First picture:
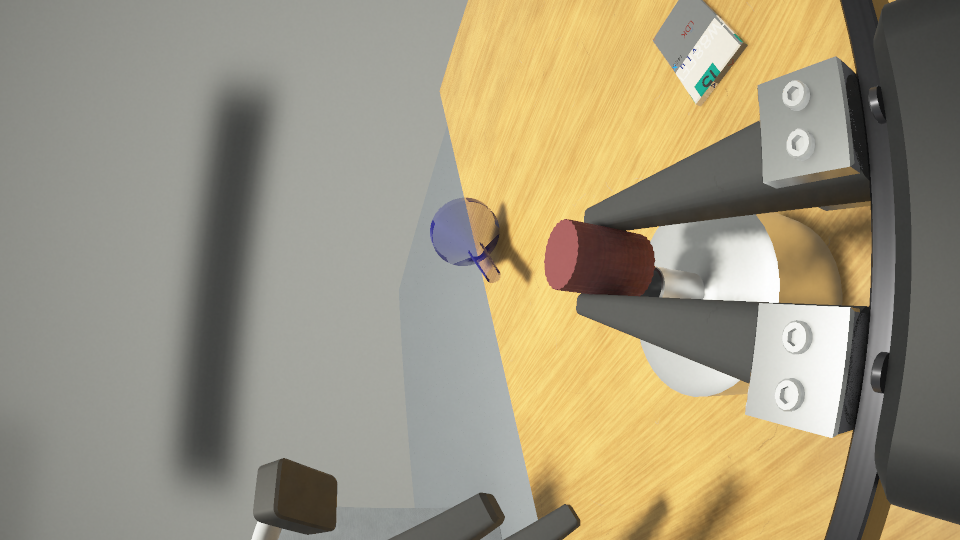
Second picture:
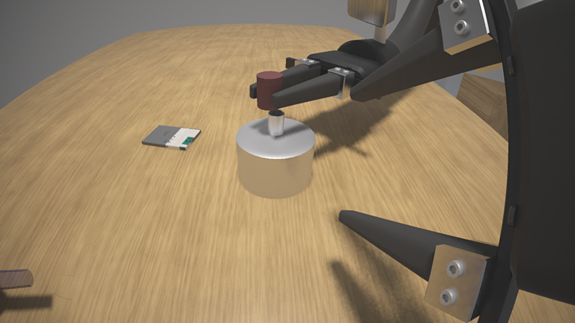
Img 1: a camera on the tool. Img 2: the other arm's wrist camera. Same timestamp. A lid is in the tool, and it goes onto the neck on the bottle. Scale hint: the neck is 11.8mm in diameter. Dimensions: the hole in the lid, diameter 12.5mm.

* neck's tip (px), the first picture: x=650, y=287
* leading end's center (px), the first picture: x=634, y=266
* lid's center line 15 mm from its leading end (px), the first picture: x=588, y=258
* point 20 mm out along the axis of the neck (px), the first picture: x=589, y=279
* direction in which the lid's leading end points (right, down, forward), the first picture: [0.95, 0.12, 0.30]
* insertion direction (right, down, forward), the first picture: [0.94, 0.12, 0.32]
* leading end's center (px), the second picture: x=269, y=105
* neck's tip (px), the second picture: x=276, y=112
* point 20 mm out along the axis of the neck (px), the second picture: x=277, y=86
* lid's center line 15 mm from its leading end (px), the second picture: x=269, y=86
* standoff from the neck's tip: 5 mm
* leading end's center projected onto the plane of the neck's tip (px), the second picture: x=269, y=111
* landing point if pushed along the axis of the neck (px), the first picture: x=647, y=268
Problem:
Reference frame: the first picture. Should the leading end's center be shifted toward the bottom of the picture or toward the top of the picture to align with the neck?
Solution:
down
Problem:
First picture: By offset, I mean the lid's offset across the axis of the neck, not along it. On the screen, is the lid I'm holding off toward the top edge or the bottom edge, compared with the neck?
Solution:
top
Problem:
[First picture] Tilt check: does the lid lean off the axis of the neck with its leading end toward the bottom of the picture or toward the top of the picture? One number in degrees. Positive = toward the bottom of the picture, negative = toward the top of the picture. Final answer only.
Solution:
0
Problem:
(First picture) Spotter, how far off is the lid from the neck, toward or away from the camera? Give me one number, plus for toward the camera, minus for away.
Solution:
-2 mm
